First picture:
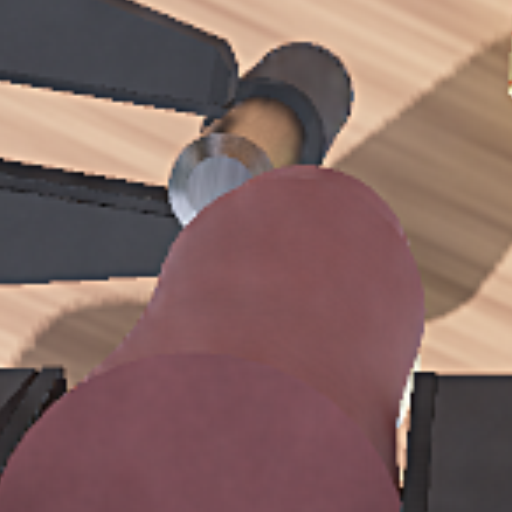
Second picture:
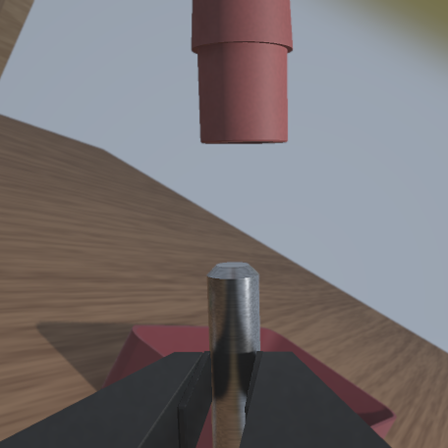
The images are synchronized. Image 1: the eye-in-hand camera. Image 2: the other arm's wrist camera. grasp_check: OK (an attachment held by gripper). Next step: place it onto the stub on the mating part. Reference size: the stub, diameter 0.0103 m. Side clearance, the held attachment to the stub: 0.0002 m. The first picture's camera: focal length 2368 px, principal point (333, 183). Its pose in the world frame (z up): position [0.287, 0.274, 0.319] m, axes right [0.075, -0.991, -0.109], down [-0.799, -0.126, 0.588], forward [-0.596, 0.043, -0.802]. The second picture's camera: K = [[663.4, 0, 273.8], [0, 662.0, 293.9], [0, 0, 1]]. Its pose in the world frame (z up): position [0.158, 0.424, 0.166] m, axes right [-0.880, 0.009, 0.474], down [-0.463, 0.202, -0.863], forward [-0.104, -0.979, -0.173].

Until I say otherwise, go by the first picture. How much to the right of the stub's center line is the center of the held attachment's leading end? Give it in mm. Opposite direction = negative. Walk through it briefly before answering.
Leading end at (304, 271), stub at (220, 190)
Gap along the axis ≈ 23.8 mm
Pushed straight on, it lands at (322, 230)
Its miss has a component of 101.8 px to the right
Scale that way ≈ 10.73 px/mm
Offset = 101.8 / 10.73 = 9.5 mm
Answer: +9.5

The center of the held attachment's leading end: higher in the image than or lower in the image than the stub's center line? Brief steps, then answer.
Leading end at (304, 271), stub at (220, 190)
Gap along the axis ≈ 23.8 mm
Pushed straight on, it lands at (322, 230)
Its miss has a component of 39.4 px toward the bottom of the picture
Scale that way ≈ 10.67 px/mm
Offset = 39.4 / 10.67 = 3.7 mm
Answer: Lower

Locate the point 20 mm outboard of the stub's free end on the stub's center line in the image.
(195, 220)

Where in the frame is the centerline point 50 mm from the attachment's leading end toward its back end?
(255, 403)

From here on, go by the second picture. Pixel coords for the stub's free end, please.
(232, 264)

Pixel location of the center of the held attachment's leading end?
(244, 142)

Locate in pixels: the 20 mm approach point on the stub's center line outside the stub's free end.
(229, 161)

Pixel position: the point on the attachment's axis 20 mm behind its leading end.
(242, 40)

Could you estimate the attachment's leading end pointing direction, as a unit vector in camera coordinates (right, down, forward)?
[0.01, 0.98, 0.19]

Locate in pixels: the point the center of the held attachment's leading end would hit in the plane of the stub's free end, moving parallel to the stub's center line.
(246, 257)

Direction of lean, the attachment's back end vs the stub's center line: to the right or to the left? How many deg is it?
0 deg

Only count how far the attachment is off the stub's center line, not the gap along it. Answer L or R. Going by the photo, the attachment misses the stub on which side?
R

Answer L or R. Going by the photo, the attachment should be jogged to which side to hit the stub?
L
